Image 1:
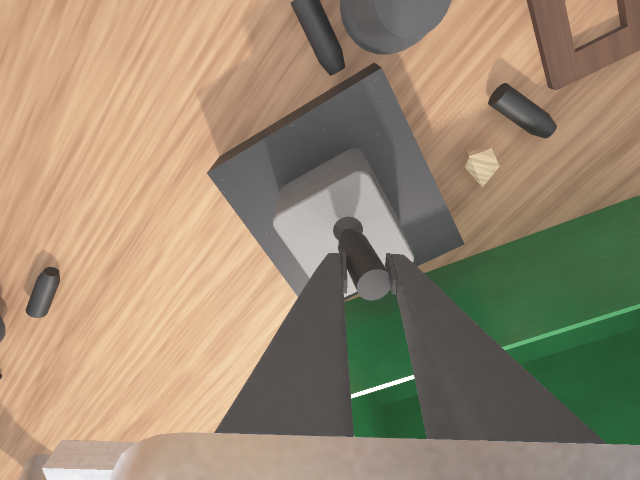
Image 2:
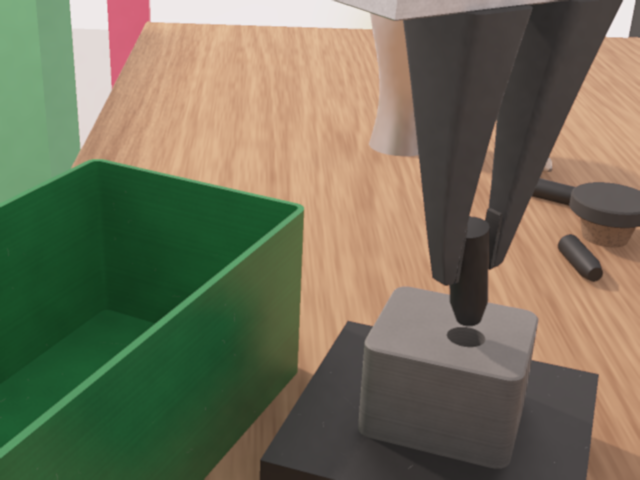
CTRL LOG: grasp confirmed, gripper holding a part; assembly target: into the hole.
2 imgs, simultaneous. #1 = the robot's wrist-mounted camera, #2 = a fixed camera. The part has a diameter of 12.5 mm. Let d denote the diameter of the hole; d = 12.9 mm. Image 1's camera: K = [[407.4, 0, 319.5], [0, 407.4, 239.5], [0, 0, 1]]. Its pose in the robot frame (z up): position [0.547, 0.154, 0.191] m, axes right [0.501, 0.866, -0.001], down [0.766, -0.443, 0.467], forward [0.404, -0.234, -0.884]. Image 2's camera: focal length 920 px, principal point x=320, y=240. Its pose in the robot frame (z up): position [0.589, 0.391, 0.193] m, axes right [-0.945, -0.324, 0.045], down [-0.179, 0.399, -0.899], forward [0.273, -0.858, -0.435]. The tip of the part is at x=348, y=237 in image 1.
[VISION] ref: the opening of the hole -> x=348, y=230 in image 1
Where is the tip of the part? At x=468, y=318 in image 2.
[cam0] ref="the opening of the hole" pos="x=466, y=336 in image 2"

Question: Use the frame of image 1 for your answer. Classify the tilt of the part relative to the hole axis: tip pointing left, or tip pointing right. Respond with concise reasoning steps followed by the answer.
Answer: Tip at x=348, y=237
30 mm back along its center line: x=369, y=275
If it were straight, that would be at x=354, y=277
The difference has a component of 15.6 px right
At about 2.85 px/mm, that's 15.6 / 2.85 = 5.5 mm
Its back end leans asin(5.5 / 30) = 11° that way, so its tip points left
So: left
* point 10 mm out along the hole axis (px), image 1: x=349, y=241
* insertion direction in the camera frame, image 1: [0.00, -0.47, 0.88]
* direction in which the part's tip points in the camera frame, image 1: [-0.18, -0.45, 0.87]
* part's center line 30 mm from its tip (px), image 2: x=468, y=242
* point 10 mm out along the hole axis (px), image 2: x=469, y=310
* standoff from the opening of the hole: 7.0 mm
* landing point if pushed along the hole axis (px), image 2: x=466, y=336
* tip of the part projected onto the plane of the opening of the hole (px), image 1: x=347, y=230
